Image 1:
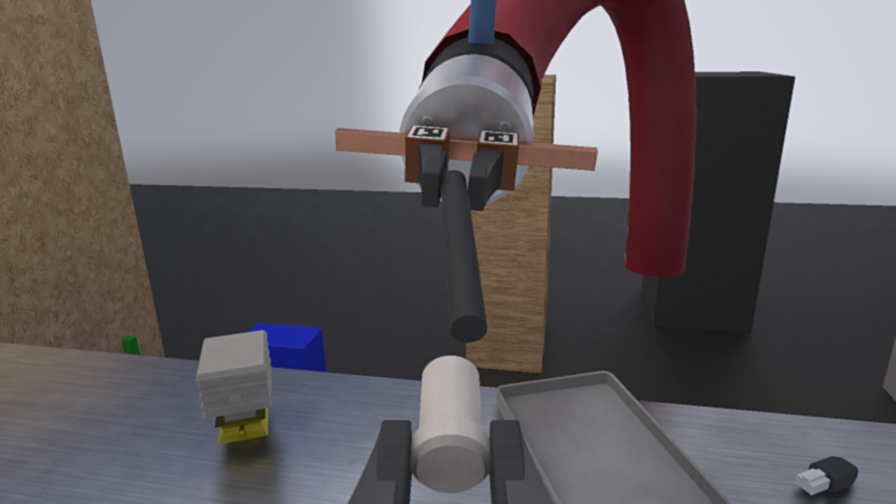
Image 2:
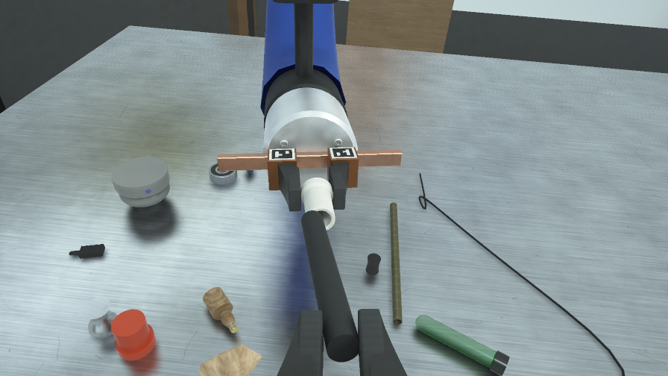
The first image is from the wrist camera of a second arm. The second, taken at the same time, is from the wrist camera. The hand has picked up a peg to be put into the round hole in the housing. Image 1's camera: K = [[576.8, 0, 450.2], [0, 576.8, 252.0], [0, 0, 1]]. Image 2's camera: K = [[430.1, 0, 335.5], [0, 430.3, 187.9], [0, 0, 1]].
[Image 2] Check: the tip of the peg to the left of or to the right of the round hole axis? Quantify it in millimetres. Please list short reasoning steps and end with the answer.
Tip at (312, 220), round hole at (320, 220)
Gap along the axis ≈ 10.8 mm
Pushed straight in, it lands at (310, 207)
Its miss has a component of 8.4 px to the left
Scale that way ≈ 2.05 px/mm
Offset = 8.4 / 2.05 = 4.1 mm
Answer: 4.1 mm left
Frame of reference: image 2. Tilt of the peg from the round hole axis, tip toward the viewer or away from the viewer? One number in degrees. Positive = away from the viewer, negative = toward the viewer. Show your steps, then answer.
If it were straight, the peg would be seen about 34° from end-on
It's seen about 27° from end-on
Its rear end leans 34 - 27 = 7° toward the viewer, so its tip points away from the viewer
Answer: 7
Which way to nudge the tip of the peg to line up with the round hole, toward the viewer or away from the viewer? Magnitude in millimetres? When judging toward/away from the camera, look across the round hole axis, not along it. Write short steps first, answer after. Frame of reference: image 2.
Image 2: tip at (312, 220), round hole at (320, 220)
Image 1: tip at (469, 329), round hole at (450, 377)
Let g be the gap along the axis, d the offset away from image 2's camera, and s the offset to the right in image 2
s ≈ -4.1 mm
In image 2 it looks -0.6 mm out along the axis: 0.56 g + 0.83 d + 0.01 s = -0.6
In image 1 it looks 12.6 mm out along the axis: 0.65 g - 0.76 d + 0.08 s = 12.6
Solving: g = 10.7 mm, d = -7.9 mm
Answer: 7.9 mm away
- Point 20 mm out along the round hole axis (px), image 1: (450, 331)
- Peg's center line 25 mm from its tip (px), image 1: (463, 272)
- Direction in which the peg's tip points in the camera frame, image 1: [0.05, 0.58, -0.81]
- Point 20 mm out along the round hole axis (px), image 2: (324, 244)
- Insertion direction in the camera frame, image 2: [-0.11, -0.49, 0.86]
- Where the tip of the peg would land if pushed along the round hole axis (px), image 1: (470, 354)
